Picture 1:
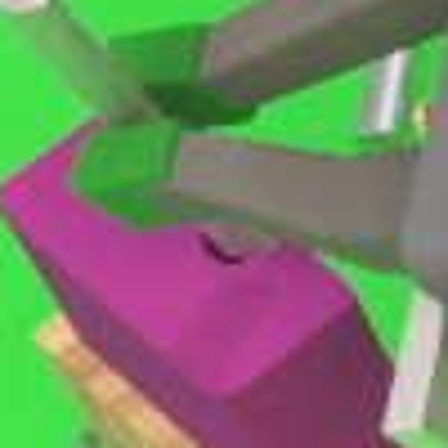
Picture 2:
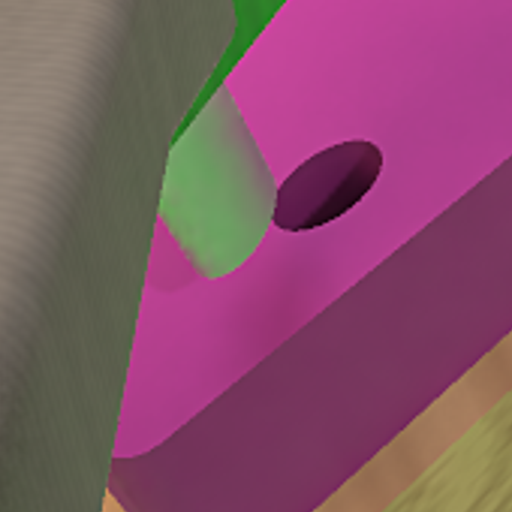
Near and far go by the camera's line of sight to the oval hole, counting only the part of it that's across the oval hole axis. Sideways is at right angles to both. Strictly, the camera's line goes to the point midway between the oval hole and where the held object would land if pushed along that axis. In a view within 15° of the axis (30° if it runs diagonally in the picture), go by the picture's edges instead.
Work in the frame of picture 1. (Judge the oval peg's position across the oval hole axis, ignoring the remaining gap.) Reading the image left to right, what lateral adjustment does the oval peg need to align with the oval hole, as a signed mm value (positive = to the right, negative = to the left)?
-3 mm

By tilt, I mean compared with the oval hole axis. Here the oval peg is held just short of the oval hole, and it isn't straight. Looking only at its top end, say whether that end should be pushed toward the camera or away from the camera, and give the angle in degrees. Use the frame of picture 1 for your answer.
Away from the camera, 6°

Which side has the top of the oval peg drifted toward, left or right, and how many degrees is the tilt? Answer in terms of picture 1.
Left, 9°

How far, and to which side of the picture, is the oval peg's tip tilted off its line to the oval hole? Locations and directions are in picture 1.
9° to the right

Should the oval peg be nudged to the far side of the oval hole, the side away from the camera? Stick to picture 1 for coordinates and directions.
Yes

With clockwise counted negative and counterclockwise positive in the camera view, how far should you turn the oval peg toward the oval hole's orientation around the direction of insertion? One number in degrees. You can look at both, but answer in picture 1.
-35°

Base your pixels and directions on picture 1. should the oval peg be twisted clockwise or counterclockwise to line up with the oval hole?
clockwise
